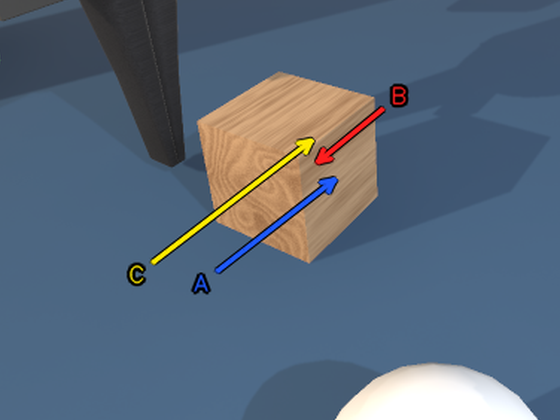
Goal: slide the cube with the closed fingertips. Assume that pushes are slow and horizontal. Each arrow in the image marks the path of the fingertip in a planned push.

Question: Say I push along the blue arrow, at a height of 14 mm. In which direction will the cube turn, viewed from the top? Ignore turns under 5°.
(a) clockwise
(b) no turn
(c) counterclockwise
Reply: c
